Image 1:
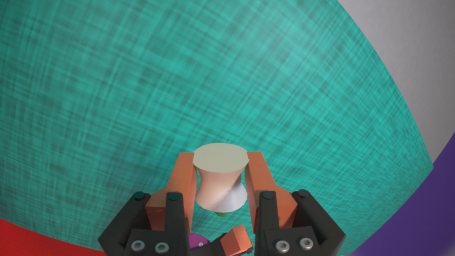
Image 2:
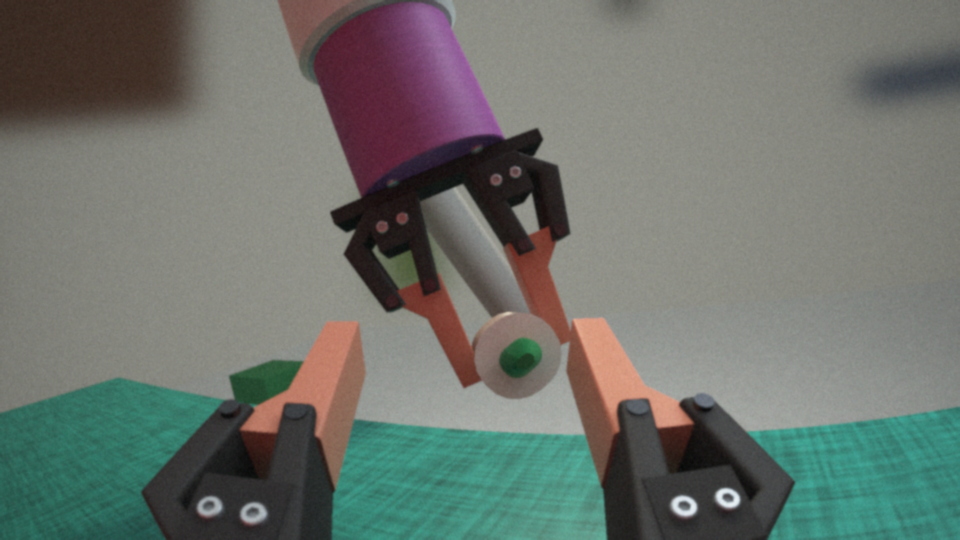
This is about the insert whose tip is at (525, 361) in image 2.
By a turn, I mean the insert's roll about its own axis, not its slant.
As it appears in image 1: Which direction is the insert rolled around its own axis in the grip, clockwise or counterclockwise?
Clockwise

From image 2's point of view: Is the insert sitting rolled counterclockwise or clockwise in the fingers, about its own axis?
Counterclockwise

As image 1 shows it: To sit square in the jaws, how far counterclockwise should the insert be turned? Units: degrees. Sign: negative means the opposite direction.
17
